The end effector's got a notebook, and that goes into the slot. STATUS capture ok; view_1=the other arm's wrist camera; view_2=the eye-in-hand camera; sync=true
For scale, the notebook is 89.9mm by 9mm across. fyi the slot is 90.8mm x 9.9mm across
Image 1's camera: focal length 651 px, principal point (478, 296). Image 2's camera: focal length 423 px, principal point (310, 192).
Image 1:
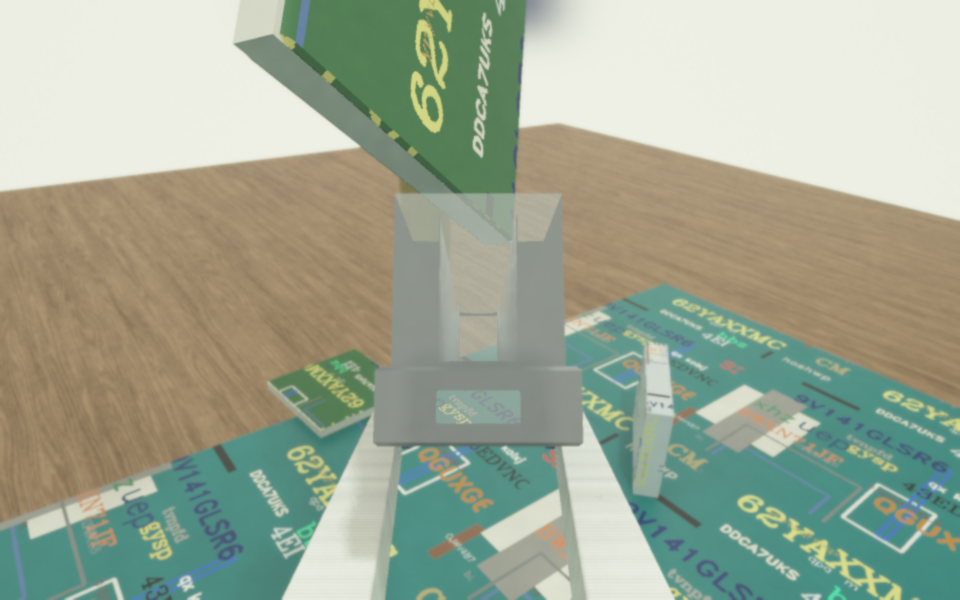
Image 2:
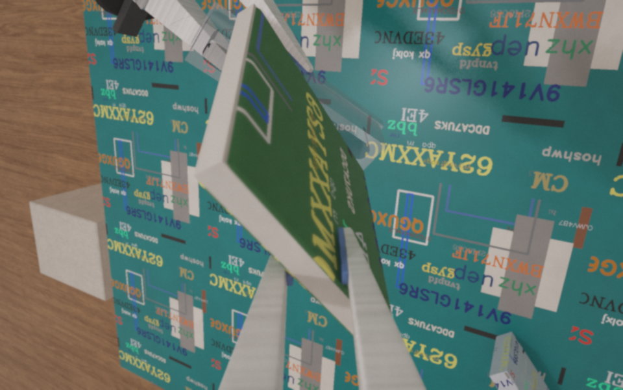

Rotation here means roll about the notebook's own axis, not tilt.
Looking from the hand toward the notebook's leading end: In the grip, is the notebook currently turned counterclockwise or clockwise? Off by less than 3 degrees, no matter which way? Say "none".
Counterclockwise
